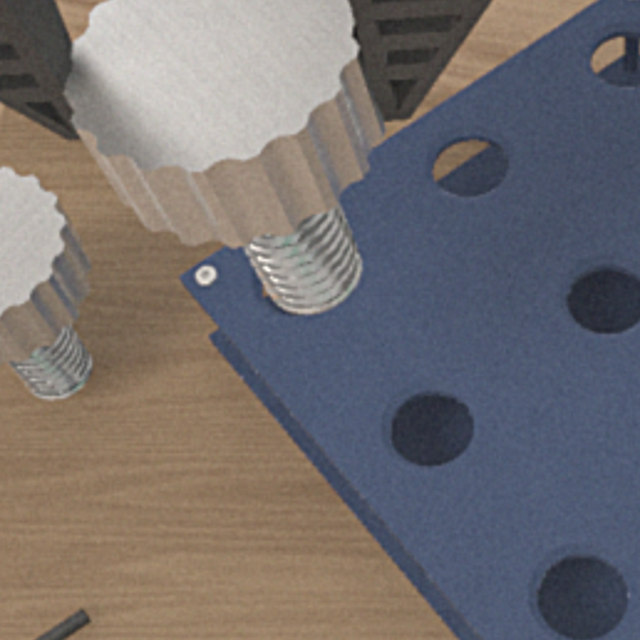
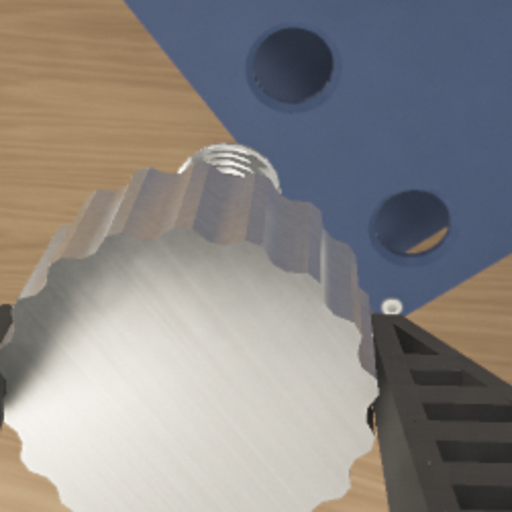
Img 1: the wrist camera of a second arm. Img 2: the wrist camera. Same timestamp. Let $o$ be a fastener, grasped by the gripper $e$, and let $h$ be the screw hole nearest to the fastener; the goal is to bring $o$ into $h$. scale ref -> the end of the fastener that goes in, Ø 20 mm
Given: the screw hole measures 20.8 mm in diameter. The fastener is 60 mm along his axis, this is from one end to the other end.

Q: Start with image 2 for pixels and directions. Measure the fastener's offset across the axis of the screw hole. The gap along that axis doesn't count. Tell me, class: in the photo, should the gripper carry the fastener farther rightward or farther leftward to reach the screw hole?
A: It should carry it farther rightward.

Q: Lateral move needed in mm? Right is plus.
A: 16 mm

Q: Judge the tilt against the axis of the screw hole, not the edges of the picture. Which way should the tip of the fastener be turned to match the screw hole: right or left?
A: Left
